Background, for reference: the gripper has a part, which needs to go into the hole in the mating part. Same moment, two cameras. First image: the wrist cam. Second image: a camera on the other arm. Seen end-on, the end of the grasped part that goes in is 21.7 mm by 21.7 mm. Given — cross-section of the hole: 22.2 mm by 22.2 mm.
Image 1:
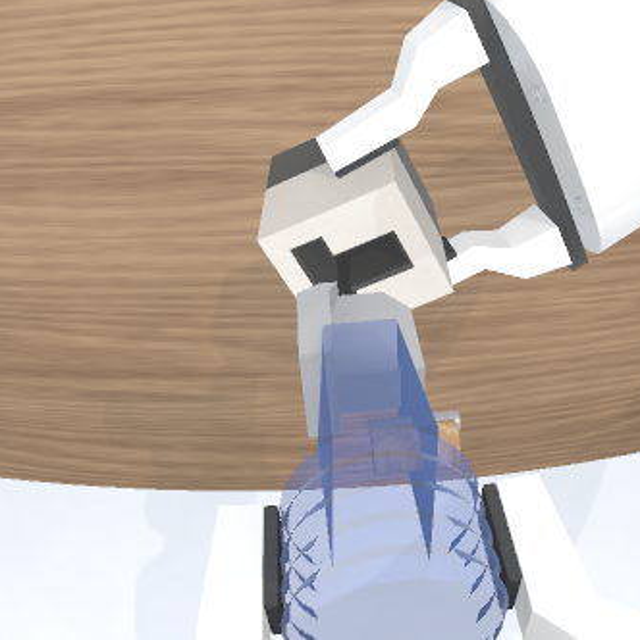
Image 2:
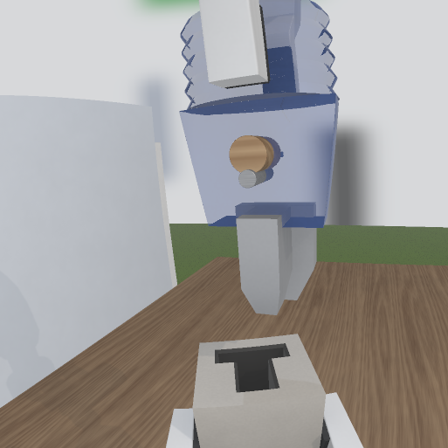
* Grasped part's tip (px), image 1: (352, 305)
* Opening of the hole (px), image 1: (358, 268)
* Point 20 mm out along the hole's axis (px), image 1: (360, 321)
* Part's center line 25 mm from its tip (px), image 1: (363, 387)
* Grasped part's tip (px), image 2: (272, 303)
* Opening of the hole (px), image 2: (253, 366)
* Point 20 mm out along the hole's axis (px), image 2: (250, 308)
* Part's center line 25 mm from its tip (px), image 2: (268, 214)
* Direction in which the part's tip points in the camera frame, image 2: [0.08, 0.96, 0.26]
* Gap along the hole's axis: 21 mm
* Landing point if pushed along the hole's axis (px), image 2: (274, 366)
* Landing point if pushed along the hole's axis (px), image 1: (350, 247)

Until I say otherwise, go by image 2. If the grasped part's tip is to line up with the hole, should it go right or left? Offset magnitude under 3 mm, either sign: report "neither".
Left

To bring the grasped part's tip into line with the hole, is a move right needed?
No

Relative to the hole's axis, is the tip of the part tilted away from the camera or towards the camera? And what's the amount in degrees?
3.9 deg away

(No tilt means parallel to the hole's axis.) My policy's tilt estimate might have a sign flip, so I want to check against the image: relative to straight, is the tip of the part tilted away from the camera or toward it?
The tip is tilted away from the camera.

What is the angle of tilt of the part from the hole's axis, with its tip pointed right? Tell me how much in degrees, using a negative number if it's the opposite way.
-0.2

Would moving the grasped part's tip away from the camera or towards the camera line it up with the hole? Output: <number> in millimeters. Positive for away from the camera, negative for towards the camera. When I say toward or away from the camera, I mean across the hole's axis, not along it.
0

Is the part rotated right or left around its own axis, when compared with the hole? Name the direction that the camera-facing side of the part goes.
Left
